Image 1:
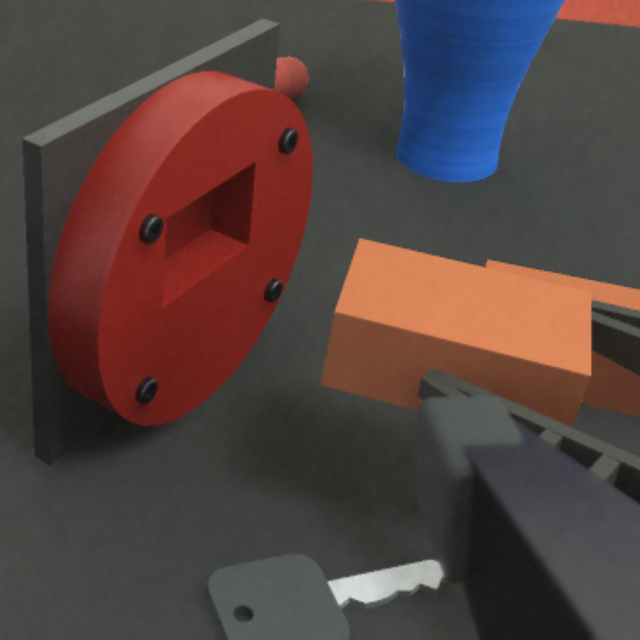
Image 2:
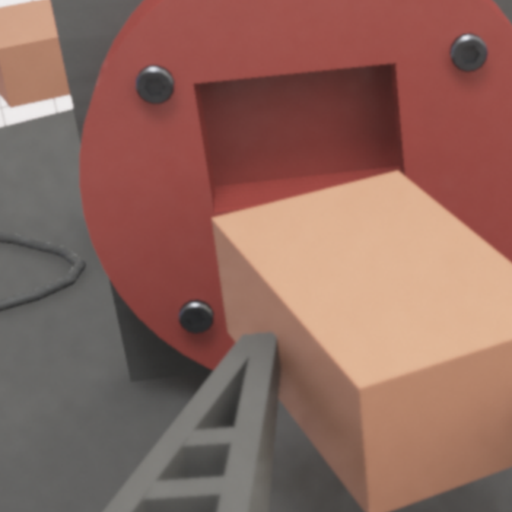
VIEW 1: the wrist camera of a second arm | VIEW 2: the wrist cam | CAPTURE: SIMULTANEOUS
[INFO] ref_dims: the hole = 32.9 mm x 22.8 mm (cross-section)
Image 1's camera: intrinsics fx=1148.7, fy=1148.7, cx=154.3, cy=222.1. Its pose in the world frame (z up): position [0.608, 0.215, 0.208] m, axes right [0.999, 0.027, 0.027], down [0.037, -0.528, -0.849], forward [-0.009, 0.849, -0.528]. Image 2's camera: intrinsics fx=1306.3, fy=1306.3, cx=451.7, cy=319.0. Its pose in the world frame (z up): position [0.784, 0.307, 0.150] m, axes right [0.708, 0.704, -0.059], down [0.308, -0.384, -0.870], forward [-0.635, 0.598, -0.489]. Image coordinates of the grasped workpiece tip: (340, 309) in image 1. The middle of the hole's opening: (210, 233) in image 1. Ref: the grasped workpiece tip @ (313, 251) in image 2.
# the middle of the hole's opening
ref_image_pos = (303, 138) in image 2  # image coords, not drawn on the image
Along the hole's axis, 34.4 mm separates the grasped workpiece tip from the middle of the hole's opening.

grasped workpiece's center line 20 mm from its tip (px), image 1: (436, 333)
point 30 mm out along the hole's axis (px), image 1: (325, 283)
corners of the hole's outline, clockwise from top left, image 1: (166, 218), (255, 161), (248, 245), (162, 307)
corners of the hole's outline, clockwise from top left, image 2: (193, 83), (395, 62), (406, 190), (214, 212)
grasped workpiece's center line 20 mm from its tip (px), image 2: (372, 311)
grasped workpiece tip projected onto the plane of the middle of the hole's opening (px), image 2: (303, 162)
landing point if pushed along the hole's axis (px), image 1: (208, 250)
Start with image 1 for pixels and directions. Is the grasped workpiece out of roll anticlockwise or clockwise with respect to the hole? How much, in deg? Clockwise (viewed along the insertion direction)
0.9° clockwise
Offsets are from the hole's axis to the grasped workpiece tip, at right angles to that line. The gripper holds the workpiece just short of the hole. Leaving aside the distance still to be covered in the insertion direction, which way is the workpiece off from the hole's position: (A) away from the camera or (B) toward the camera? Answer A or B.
A
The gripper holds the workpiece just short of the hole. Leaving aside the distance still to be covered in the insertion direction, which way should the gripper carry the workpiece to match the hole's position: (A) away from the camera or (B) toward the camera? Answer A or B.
B
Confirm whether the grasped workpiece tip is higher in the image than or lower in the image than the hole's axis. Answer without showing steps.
lower
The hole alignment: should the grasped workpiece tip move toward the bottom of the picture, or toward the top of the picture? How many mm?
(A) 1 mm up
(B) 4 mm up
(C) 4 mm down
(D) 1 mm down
B
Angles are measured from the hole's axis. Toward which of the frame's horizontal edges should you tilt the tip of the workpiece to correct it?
Toward the top edge
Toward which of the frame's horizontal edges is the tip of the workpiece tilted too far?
Toward the bottom edge
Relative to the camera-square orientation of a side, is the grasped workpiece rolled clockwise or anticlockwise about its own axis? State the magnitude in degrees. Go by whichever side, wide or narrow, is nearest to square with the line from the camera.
35.3° anticlockwise
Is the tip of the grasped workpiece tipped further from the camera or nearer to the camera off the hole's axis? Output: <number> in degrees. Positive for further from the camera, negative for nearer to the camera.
-17.9
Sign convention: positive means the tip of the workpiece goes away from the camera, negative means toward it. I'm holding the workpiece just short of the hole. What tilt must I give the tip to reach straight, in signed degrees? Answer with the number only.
17.9
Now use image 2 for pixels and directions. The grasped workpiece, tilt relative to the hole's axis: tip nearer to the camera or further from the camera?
nearer
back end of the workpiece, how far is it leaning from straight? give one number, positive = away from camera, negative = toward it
+2.6°
